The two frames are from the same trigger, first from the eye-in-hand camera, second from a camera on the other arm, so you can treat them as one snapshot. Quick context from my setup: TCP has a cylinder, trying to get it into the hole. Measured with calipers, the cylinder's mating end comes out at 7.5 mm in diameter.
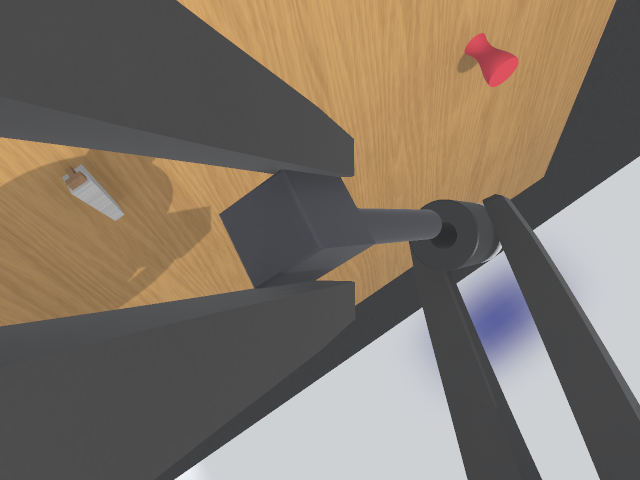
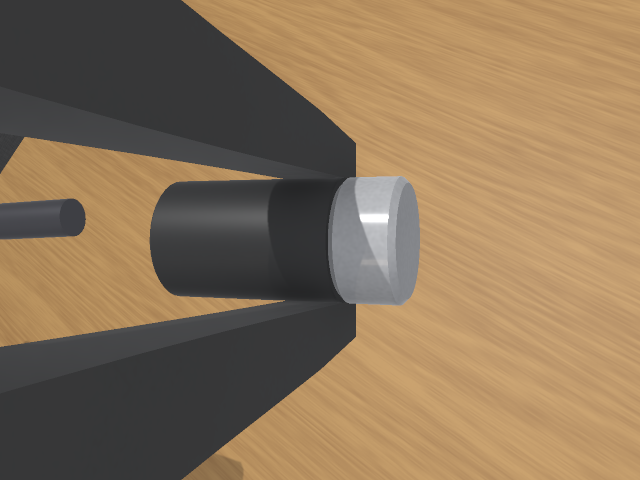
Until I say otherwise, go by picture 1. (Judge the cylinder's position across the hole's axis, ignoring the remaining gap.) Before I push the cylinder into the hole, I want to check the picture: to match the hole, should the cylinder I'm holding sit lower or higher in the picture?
lower
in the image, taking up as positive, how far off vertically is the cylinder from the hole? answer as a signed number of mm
+3.2 mm
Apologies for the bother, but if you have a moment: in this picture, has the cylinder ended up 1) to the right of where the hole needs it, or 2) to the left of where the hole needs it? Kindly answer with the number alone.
1
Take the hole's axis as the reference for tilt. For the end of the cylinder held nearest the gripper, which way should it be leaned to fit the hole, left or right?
right
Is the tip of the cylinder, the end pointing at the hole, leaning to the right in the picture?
Yes
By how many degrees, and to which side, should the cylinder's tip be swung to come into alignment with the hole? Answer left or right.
2 degrees, left
